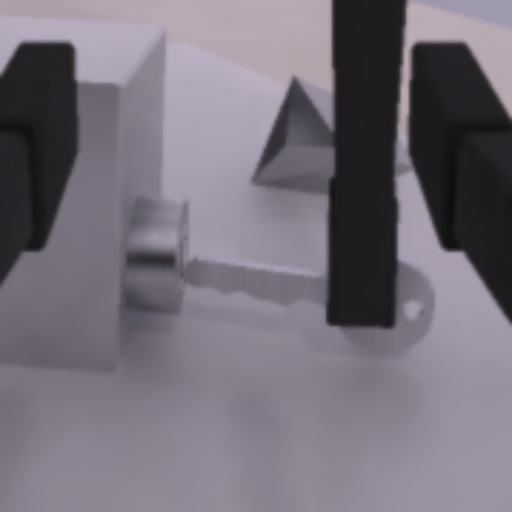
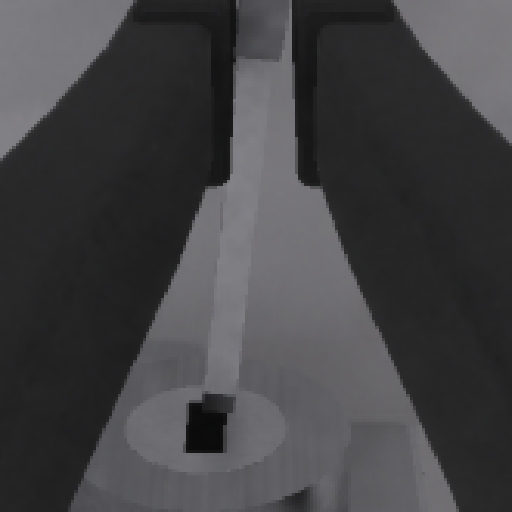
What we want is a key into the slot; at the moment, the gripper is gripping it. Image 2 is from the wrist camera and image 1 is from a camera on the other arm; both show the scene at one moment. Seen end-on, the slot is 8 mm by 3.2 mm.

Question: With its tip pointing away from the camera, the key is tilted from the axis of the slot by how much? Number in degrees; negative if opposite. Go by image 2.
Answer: -2
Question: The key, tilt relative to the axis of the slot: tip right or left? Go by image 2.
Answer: left
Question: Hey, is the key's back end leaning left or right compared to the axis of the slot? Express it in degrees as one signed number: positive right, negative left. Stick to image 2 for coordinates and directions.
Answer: 6
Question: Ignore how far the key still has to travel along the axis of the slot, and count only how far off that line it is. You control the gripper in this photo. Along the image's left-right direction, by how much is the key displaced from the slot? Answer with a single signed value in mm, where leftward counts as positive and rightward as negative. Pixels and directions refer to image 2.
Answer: -1.0 mm
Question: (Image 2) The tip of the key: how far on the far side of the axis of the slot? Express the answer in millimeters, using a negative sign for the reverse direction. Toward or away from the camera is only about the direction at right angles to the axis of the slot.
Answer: 2.9
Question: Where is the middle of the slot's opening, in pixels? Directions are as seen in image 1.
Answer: (182, 256)
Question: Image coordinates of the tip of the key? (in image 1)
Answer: (182, 271)
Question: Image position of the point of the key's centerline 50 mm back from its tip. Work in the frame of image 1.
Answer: (425, 308)
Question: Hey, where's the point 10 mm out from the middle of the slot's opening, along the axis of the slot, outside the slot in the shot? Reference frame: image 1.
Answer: (230, 260)
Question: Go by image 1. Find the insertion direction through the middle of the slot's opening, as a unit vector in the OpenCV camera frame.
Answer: [-1.00, -0.06, 0.07]
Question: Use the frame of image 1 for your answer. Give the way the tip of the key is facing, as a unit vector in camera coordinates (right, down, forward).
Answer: [-0.98, -0.12, 0.16]
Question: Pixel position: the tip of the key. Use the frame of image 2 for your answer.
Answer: (217, 405)
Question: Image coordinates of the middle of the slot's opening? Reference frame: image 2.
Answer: (206, 427)
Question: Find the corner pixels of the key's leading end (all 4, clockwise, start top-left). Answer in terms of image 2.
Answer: (202, 397), (233, 400), (233, 413), (201, 410)
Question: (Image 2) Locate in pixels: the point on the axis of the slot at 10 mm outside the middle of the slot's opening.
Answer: (205, 318)
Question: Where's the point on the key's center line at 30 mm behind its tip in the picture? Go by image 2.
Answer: (254, 67)
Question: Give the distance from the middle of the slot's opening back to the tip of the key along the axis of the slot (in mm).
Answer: 0.3 mm
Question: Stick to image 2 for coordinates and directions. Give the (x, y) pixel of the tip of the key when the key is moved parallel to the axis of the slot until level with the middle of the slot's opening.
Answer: (217, 408)
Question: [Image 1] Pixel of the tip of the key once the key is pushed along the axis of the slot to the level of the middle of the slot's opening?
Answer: (181, 271)
